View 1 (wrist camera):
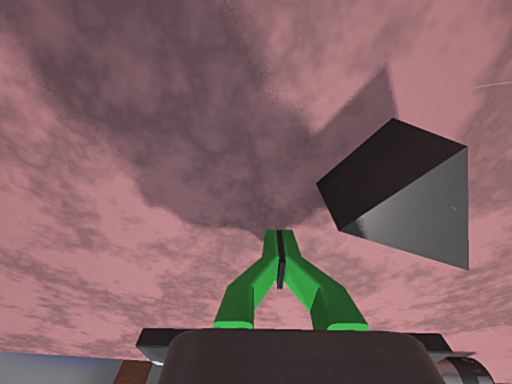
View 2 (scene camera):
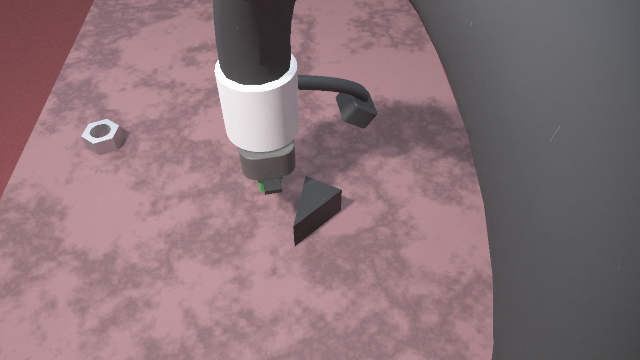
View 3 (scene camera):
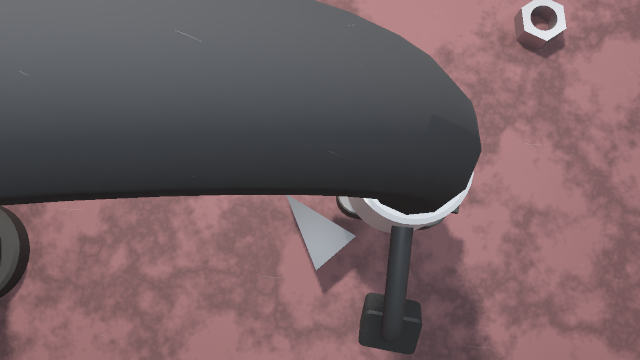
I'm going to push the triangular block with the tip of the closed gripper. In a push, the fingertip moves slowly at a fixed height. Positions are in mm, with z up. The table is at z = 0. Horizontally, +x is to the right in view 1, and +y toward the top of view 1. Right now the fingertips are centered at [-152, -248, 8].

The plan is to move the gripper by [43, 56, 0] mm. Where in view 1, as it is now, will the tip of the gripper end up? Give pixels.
[382, 159]

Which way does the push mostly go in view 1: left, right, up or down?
right

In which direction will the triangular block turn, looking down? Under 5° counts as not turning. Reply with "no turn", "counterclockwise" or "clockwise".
clockwise

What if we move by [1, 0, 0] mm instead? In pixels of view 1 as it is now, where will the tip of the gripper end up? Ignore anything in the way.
[278, 242]

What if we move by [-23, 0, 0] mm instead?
[241, 242]

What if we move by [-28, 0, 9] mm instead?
[230, 254]
